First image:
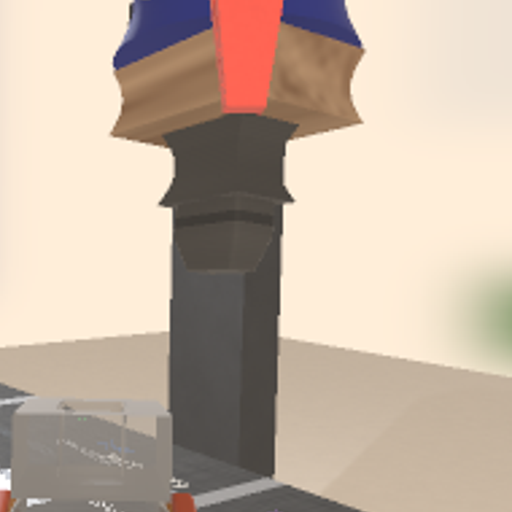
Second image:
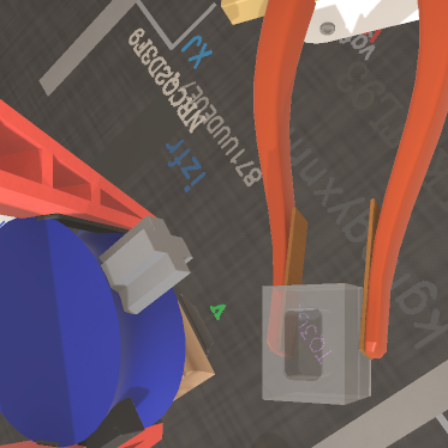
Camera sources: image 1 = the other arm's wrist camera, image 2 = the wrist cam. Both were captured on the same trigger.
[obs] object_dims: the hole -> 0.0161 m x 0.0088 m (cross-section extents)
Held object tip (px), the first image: (219, 271)
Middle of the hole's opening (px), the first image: (92, 405)
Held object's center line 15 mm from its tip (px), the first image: (225, 163)
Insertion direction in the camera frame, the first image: [-0.02, 1.00, -0.08]
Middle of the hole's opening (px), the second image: (302, 343)
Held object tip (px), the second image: (196, 329)
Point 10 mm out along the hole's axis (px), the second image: (285, 344)
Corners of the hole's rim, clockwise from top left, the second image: (283, 308), (320, 308), (320, 379), (283, 377)
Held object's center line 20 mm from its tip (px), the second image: (140, 329)
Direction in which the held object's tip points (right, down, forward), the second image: [0.55, 0.00, 0.83]
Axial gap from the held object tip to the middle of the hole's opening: 19 mm
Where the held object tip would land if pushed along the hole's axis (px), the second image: (235, 329)
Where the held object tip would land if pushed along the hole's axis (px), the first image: (217, 410)

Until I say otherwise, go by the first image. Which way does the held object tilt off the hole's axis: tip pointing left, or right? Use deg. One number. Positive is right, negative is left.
-2

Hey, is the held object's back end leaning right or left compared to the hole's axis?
Right

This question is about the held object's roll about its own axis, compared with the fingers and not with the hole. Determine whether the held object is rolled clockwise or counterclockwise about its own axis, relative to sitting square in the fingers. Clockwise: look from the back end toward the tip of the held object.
Counterclockwise

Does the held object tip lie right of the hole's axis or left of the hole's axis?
Right

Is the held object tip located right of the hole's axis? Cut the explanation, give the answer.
Yes

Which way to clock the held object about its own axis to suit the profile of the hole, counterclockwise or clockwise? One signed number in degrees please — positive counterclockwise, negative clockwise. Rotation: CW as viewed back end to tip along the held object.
-31

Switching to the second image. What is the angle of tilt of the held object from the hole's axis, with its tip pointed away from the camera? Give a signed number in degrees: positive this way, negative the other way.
-2

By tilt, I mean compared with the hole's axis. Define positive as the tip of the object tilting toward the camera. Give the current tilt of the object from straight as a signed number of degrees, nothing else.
2

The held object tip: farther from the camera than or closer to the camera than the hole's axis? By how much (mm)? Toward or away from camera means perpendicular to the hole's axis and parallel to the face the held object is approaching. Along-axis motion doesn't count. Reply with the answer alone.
17 mm farther
